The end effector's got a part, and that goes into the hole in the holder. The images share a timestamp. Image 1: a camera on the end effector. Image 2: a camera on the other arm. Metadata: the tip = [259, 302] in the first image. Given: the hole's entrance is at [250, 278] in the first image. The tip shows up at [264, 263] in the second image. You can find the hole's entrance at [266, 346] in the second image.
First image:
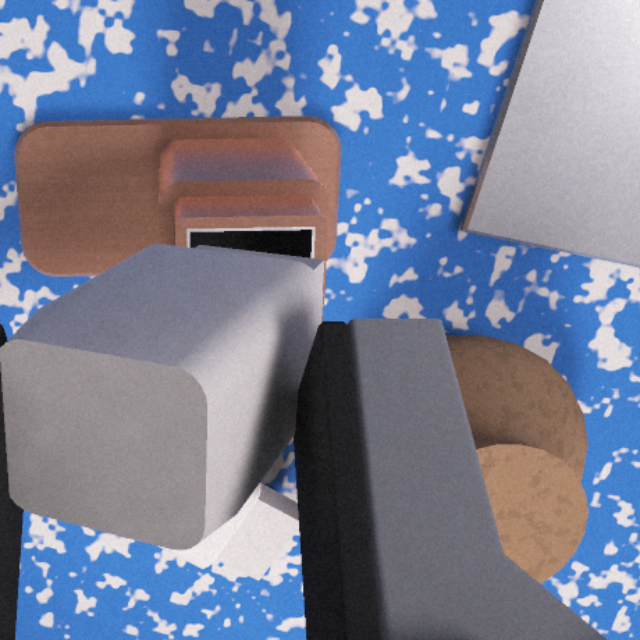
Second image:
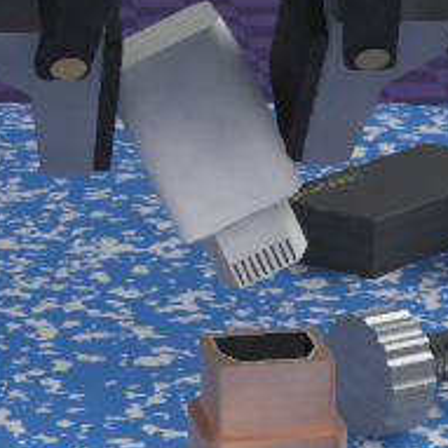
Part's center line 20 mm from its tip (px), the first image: [185, 367]
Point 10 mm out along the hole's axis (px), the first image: [257, 306]
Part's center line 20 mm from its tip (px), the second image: [207, 142]
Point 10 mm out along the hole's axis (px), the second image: [266, 281]
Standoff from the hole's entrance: 12.4 mm
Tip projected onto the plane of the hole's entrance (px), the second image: [264, 344]
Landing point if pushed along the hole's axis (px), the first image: [249, 268]
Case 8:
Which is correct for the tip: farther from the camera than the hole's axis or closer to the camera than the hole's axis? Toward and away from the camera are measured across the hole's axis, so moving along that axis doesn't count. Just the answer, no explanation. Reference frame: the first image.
Closer
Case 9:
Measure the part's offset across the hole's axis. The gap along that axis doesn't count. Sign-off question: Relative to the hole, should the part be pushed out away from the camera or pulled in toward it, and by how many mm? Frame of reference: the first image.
Out away from the camera, 1.2 mm
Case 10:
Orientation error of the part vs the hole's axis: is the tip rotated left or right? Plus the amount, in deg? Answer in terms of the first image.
23.2 degrees right
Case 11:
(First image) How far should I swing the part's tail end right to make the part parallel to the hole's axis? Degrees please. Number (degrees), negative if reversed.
23.2
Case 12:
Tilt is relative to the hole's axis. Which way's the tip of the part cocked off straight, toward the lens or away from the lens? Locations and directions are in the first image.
Away
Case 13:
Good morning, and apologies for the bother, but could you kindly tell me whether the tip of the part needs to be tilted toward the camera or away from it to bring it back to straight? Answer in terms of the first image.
Toward
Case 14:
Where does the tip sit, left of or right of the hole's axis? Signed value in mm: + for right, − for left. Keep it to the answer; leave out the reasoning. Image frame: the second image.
-0.3
